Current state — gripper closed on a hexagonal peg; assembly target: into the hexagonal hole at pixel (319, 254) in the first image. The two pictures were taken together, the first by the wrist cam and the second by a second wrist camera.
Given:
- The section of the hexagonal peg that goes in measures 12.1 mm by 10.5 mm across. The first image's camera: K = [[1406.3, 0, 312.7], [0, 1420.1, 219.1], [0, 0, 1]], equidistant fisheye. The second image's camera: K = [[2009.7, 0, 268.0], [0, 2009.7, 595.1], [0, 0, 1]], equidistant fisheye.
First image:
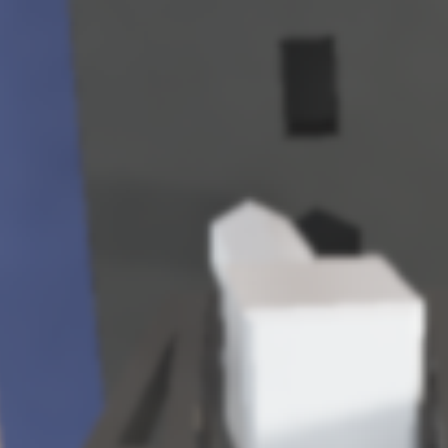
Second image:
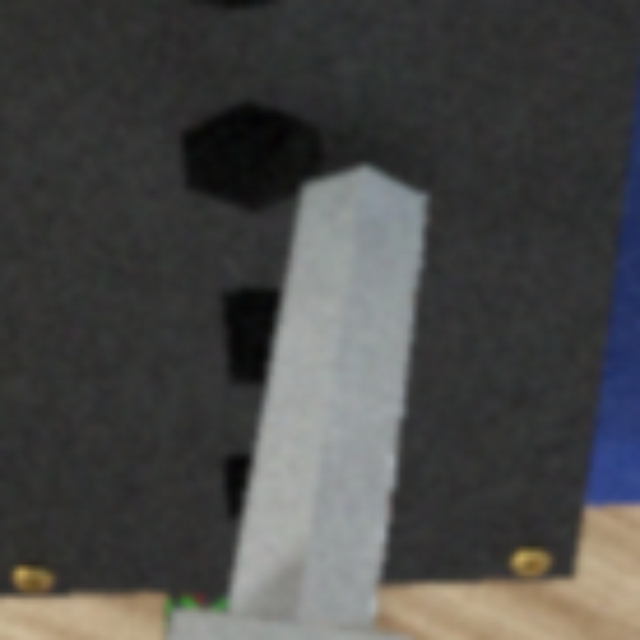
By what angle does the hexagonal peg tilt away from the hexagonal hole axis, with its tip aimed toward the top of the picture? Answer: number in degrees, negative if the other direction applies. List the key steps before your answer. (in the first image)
Tip at (250, 244)
50 mm back along its center line: (306, 344)
If it were straight, that would be at (237, 354)
The difference has a component of 8.0 px toward the top of the picture
At about 9.1 px/mm, that's 8.0 / 9.1 = 0.9 mm
Its tail end leans asin(0.9 / 50) = 1° that way, so its tip points toward the bottom of the picture
=> -1

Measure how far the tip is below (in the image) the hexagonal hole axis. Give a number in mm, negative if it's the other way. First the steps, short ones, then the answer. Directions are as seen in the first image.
Tip at (250, 244), hexagonal hole at (319, 254)
Gap along the axis ≈ 4.5 mm
Pushed straight in, it lands at (251, 236)
Its miss has a component of 18.1 px toward the top of the picture
Scale that way ≈ 6.85 px/mm
Offset = 18.1 / 6.85 = 2.6 mm
=> -2.6

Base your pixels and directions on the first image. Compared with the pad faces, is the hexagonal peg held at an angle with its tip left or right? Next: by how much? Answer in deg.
9° left
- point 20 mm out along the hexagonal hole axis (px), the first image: (321, 291)
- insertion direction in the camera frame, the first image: [-0.01, -0.21, 0.98]
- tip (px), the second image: (363, 216)
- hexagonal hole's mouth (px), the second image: (252, 158)
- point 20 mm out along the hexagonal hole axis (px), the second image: (253, 328)
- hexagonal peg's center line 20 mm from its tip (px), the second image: (336, 392)
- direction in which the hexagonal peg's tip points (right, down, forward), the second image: [0.14, -0.83, 0.54]
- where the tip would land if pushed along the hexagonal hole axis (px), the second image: (361, 179)
